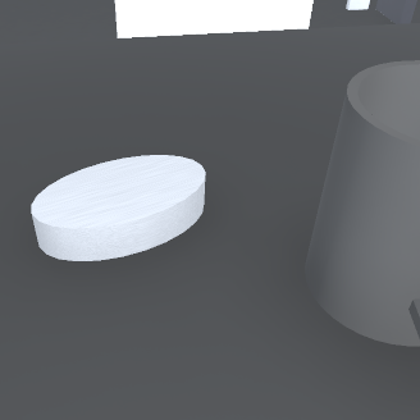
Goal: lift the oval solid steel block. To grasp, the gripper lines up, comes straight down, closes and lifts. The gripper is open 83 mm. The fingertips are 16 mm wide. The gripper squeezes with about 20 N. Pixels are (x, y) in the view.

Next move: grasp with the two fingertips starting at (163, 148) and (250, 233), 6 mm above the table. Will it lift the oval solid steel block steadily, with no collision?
No
